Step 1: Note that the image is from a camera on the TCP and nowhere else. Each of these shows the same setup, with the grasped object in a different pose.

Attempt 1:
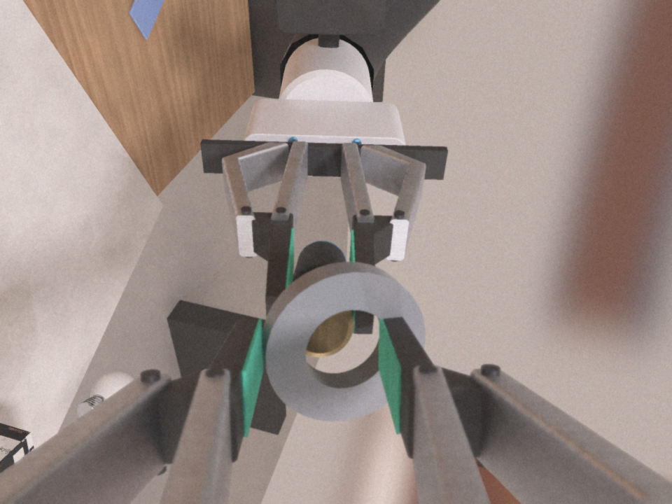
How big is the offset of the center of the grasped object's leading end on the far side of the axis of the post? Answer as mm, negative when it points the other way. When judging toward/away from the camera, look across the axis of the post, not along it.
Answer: 1
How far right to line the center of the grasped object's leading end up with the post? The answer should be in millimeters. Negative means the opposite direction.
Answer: -7
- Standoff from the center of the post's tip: 9 mm

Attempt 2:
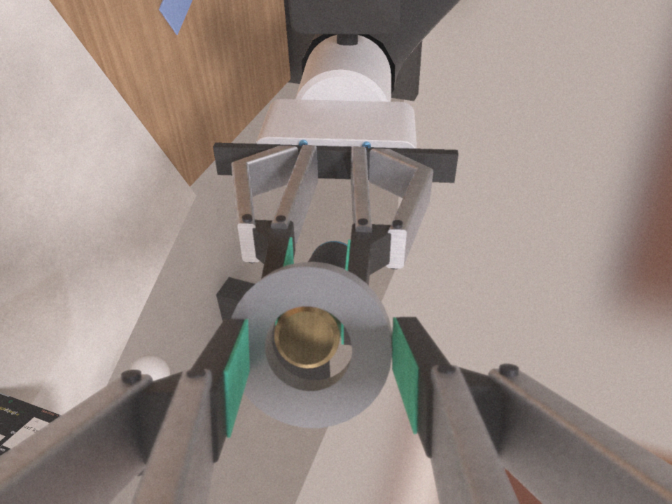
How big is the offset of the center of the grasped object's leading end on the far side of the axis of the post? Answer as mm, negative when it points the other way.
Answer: -5
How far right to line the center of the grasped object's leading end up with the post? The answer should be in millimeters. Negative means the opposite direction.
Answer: -2
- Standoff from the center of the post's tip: 13 mm
